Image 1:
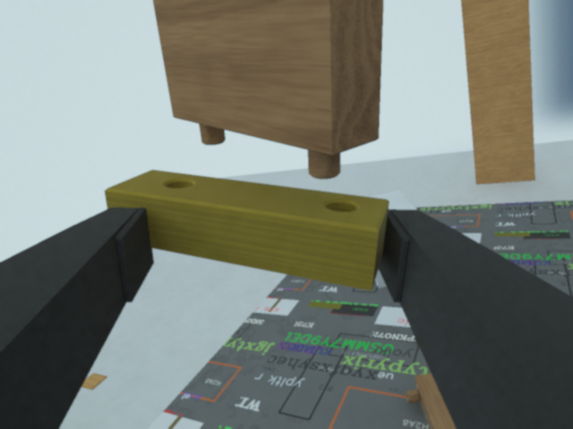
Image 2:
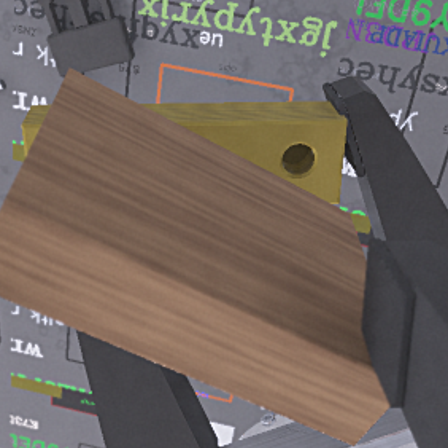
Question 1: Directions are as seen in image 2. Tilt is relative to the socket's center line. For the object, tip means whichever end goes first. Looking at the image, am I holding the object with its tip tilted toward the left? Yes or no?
No
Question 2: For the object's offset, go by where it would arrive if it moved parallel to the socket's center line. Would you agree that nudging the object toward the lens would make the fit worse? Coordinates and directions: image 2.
Yes
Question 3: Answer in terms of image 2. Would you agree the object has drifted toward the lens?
Yes
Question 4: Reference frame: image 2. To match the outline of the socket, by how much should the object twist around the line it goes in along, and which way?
Anticlockwise, 29°.
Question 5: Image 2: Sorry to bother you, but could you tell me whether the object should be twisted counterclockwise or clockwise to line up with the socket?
Counterclockwise
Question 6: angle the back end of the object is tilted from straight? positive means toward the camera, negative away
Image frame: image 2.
-4°
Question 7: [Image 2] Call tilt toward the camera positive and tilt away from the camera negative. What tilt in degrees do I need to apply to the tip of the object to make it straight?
-4°
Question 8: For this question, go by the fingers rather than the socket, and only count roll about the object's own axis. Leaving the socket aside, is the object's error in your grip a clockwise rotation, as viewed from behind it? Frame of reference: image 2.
Yes
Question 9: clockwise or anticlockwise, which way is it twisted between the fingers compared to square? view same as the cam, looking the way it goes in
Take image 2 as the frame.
clockwise
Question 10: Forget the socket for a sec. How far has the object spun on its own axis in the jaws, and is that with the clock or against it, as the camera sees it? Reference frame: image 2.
29 degrees with the clock
